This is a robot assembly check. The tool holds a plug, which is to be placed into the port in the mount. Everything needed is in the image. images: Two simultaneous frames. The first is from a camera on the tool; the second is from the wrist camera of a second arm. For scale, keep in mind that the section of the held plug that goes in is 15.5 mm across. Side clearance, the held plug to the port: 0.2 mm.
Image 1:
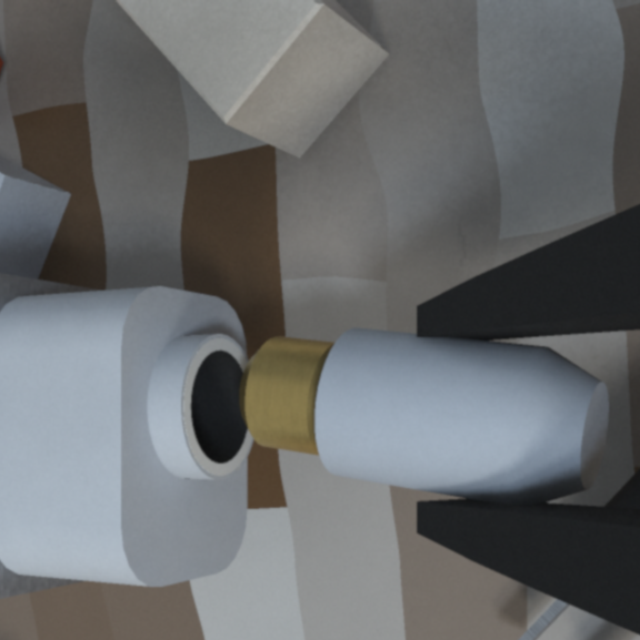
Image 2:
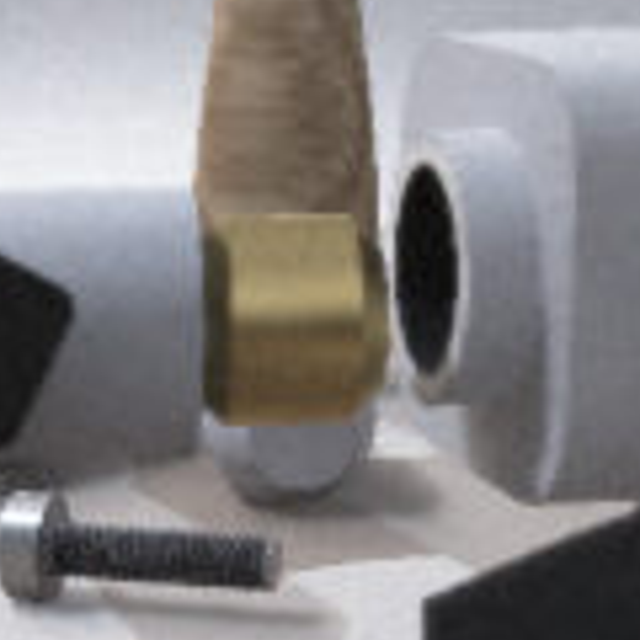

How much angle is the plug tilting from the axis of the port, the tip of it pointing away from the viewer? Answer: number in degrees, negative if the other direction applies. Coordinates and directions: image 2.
-7

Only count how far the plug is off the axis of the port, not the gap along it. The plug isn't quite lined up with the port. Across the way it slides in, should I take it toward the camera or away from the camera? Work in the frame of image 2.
away

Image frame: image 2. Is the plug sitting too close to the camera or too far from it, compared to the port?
Too close

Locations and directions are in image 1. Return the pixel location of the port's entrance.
(221, 406)

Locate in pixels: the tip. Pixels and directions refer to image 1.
(259, 389)

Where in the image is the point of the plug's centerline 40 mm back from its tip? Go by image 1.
(541, 428)

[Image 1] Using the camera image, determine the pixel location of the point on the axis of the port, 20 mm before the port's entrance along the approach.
(351, 406)

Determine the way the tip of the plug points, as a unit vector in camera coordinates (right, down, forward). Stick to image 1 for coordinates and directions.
[-0.86, -0.13, 0.49]

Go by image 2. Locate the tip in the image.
(377, 318)

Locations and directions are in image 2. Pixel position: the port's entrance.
(425, 270)

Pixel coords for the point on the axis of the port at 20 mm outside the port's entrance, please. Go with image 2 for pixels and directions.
(165, 281)

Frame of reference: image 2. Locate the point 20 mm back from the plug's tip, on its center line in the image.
(109, 324)

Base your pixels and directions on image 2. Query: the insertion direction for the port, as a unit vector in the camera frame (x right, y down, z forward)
[0.99, -0.07, 0.15]

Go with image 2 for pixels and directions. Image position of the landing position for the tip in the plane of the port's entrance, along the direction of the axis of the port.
(434, 315)

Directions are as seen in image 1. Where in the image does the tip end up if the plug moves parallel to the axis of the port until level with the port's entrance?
(232, 390)

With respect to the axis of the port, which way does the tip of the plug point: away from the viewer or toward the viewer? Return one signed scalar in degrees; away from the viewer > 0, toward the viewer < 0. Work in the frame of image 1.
0

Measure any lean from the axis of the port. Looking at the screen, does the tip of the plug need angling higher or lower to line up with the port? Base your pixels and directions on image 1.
Lower

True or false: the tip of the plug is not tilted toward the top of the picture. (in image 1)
False
